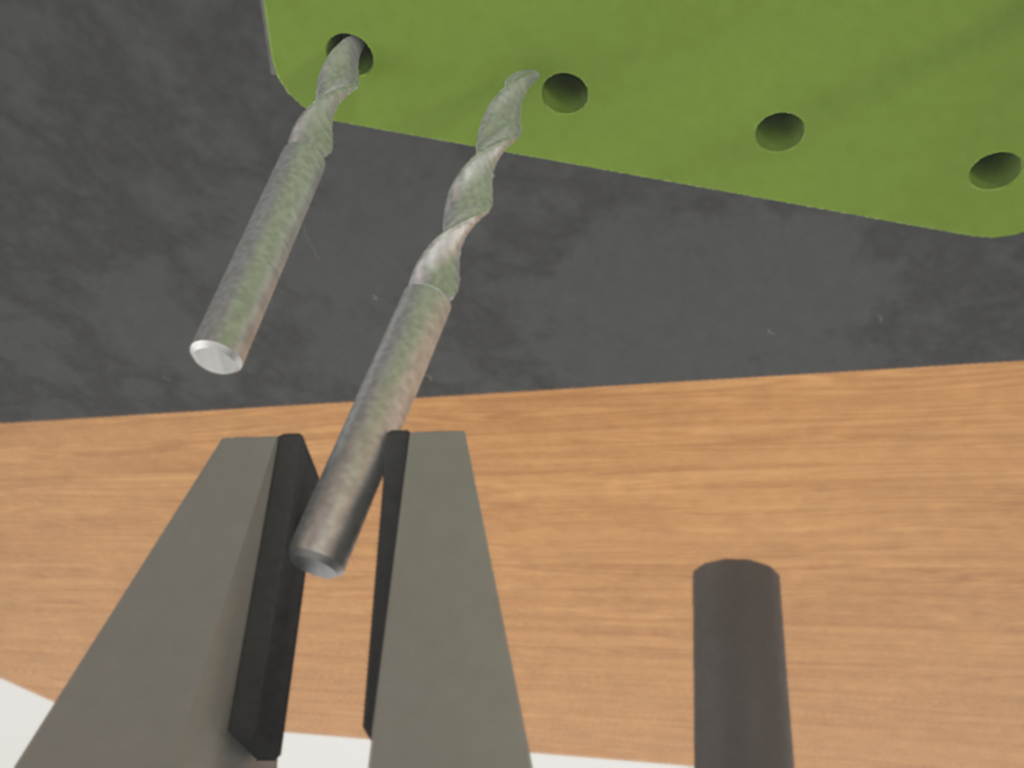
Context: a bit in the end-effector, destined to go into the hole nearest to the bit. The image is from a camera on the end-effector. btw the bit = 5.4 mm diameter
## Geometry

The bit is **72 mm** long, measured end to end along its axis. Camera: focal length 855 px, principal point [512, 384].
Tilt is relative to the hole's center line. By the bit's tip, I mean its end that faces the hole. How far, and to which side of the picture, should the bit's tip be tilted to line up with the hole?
7° to the left

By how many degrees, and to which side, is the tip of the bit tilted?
7° to the right

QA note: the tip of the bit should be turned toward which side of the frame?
Left

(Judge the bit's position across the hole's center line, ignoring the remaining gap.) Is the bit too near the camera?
Yes

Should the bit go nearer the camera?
No

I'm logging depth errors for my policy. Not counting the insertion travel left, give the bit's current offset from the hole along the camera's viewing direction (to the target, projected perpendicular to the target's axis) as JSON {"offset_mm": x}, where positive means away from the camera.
{"offset_mm": -2.7}

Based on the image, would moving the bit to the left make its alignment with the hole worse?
Yes

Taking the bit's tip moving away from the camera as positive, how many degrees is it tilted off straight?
-2°

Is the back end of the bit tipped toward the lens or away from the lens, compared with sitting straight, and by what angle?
Away from the lens, 2°

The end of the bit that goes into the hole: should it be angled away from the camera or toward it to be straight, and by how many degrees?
Away from the camera, 2°
